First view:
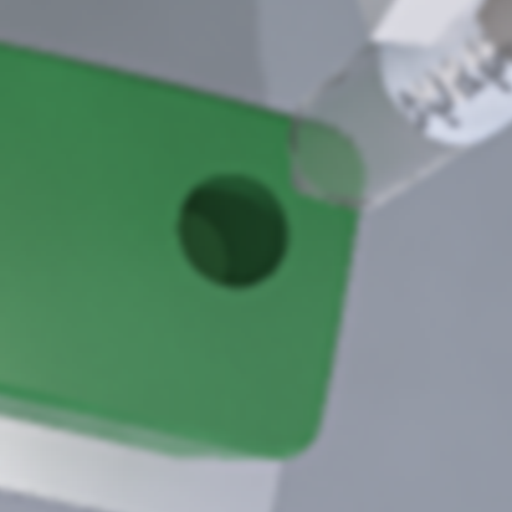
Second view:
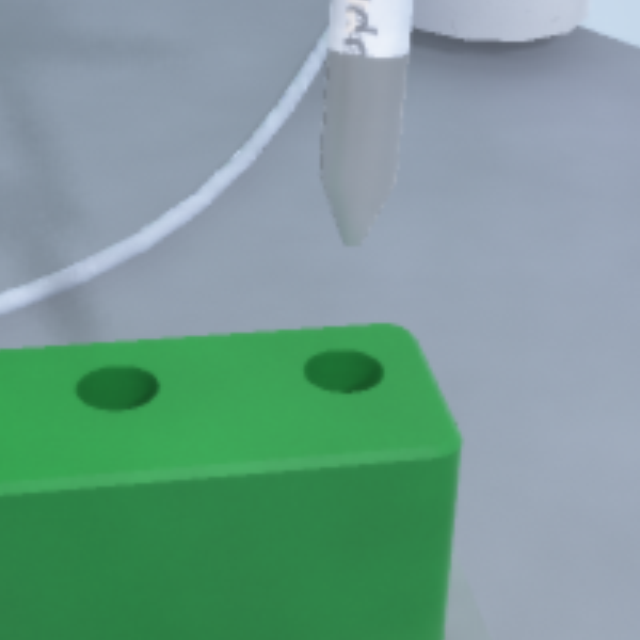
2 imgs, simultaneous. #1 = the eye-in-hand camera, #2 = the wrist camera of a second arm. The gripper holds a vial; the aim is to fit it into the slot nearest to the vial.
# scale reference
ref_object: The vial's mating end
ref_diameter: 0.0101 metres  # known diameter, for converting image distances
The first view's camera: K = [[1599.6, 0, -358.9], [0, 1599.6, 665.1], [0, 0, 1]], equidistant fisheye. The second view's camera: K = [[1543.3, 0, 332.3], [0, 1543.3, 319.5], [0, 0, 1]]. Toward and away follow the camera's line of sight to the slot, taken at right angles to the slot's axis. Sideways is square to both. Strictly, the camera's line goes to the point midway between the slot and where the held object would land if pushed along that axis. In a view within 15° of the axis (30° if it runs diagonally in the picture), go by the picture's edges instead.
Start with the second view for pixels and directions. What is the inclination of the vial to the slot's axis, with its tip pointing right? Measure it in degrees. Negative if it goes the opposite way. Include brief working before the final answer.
Tip at (352, 243)
30 mm back along its center line: (370, 13)
If it were straight, that would be at (362, 23)
The difference has a component of 8.5 px right
At about 8.17 px/mm, that's 8.5 / 8.17 = 1.0 mm
Its rear end leans asin(1.0 / 30) = 2° that way, so its tip points left
Answer: -2
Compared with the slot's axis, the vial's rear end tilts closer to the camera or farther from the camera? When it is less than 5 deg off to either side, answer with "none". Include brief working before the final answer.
If it were straight, the vial would be seen about 63° from end-on
It's seen about 72° from end-on
Its rear end leans 72 - 63 = 9° farther from the camera, so its tip points closer to the camera
Answer: farther
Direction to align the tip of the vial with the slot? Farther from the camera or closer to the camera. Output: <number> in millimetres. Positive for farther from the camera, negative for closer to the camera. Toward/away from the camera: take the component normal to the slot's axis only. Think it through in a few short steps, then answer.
The second view: tip at (352, 243), slot at (343, 370)
The first view: tip at (304, 179), slot at (233, 230)
Let g be the gap along the axis, d the offset away from the second view's camera, and s the offset to the right in the second view
s ≈ 0.4 mm
In the second view it looks 16.6 mm out along the axis: 0.85 g + 0.53 d = 16.6
In the first view it looks -1.1 mm across the axis (down is positive): -0.6 d + 0.8 s = -1.1
Solving: g = 18.1 mm, d = 2.4 mm
Answer: -2.4
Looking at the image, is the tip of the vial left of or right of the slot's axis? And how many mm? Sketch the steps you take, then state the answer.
Tip at (352, 243), slot at (343, 370)
Gap along the axis ≈ 18.2 mm
Pushed straight in, it lands at (346, 362)
Its miss has a component of 2.9 px right
Scale that way ≈ 7.35 px/mm
Offset = 2.9 / 7.35 = 0.4 mm
Answer: 0.4 mm right
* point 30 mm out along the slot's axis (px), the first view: (336, 177)
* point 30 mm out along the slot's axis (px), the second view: (352, 168)
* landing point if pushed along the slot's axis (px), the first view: (246, 211)
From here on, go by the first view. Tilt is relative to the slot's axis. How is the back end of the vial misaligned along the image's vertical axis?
Tilted up
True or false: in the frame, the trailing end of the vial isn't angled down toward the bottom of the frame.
True
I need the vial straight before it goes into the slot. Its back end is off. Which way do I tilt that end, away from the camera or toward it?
Toward the camera.
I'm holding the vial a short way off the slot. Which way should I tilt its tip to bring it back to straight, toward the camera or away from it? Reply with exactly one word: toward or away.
away
